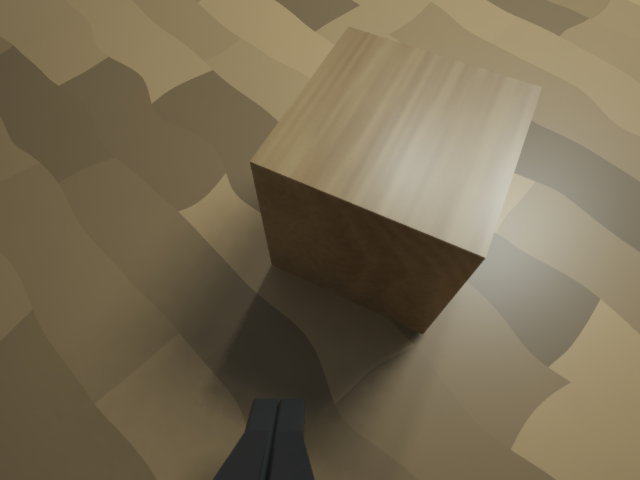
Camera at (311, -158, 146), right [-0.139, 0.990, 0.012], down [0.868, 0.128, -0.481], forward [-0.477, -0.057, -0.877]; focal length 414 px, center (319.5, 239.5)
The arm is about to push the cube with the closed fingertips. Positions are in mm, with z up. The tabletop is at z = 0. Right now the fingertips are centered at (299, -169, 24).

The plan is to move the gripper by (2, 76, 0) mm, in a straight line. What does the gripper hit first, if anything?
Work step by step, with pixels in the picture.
Path of the gripper's tip: (279, 411) to (564, 464)
Height above the table: 24 mm to 24 mm
Nothing is in the way.
Answer: Nothing
